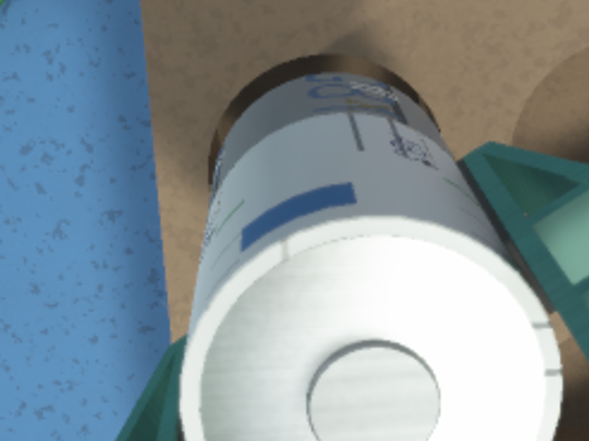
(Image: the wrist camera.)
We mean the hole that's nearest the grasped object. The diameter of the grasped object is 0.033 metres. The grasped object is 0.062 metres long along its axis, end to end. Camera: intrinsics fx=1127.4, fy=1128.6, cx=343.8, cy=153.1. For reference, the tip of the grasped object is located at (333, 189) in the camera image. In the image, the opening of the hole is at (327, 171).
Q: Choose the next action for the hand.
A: It's lined up and straight, so guide it straight in.
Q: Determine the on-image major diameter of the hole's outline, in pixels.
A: 239
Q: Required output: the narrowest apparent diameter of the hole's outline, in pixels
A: 227
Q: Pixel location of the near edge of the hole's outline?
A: (307, 55)
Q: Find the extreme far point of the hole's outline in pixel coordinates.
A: (346, 281)
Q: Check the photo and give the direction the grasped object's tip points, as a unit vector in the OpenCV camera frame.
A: [-0.06, -0.26, 0.96]
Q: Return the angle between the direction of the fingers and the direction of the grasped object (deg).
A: 0
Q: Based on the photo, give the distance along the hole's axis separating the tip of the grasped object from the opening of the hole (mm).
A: 8.0
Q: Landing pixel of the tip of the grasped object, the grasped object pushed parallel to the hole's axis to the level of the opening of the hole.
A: (330, 173)
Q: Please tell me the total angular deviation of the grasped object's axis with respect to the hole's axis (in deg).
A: 0
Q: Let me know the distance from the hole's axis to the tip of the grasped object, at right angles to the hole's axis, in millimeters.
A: 0.5
